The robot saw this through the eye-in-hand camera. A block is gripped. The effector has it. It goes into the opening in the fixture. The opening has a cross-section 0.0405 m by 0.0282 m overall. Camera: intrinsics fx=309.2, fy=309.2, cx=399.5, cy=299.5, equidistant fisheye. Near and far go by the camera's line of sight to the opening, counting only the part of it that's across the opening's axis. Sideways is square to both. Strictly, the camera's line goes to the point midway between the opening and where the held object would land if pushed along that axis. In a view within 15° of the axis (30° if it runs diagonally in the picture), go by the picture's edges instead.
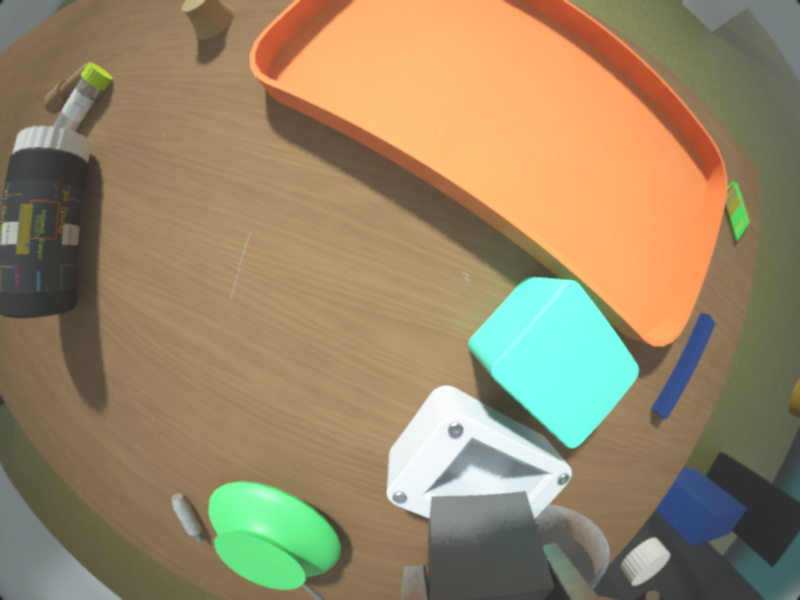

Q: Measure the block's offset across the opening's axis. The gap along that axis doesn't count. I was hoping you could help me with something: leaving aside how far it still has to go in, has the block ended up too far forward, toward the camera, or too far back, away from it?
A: back
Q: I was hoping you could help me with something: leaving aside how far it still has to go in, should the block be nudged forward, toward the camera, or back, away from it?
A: forward
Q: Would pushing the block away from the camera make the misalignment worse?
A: Yes
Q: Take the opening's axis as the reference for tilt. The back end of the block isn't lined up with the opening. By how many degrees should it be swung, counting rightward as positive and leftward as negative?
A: +7.0°
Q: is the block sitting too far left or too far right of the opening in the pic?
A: too far left
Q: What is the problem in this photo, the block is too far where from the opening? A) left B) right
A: A
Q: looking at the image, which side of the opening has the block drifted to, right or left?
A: left
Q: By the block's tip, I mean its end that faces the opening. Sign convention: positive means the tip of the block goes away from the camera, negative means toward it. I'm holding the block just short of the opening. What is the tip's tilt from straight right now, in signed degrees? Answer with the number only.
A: -6.2
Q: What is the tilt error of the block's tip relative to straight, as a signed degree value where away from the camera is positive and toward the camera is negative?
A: -6.2°
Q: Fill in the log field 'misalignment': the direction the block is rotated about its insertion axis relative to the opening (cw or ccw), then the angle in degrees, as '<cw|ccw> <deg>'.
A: ccw 32.1
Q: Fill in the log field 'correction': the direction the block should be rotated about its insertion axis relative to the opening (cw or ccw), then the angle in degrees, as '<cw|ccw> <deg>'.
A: cw 32.1
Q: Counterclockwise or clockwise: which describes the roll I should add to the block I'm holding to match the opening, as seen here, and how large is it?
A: Clockwise, 32.1°.
